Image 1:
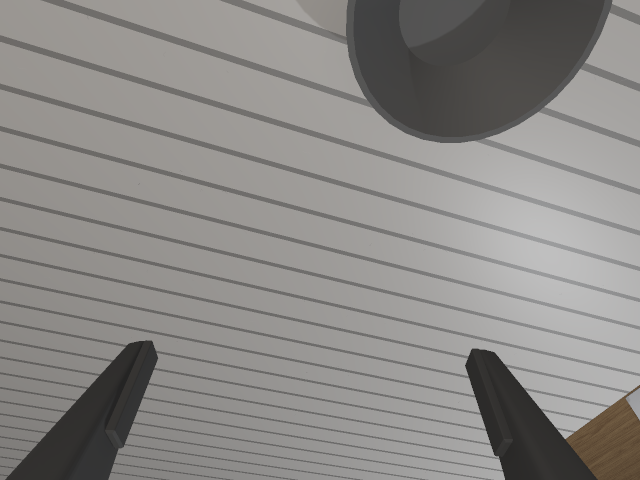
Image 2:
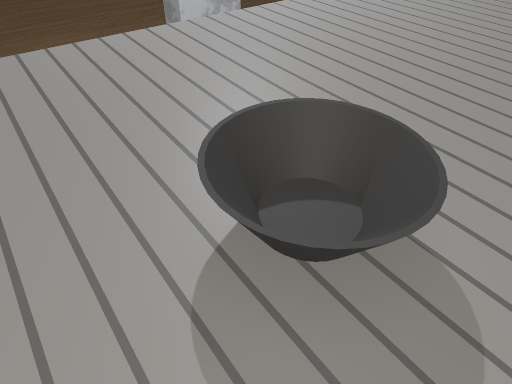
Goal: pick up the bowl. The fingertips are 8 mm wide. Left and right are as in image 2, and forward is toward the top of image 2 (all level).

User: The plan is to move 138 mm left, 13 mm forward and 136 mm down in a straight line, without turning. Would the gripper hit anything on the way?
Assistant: No.
